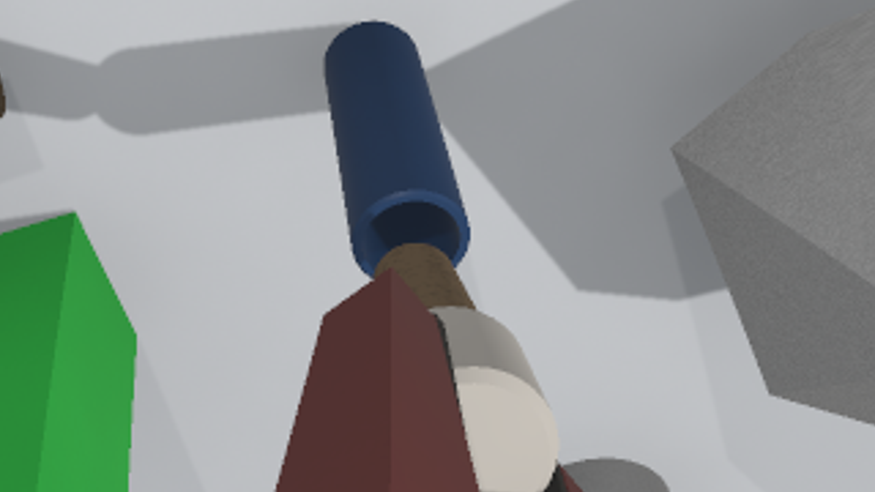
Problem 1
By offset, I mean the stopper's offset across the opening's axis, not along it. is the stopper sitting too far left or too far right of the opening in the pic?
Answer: too far left
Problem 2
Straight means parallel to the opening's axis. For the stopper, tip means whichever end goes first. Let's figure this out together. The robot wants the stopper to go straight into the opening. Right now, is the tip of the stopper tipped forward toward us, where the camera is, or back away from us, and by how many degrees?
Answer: Back away from us, 18 degrees.
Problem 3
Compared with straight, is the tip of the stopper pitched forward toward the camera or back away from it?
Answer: The tip is pitched back away from the camera.
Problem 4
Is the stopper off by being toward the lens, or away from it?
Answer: Toward the lens, 1.4 mm.
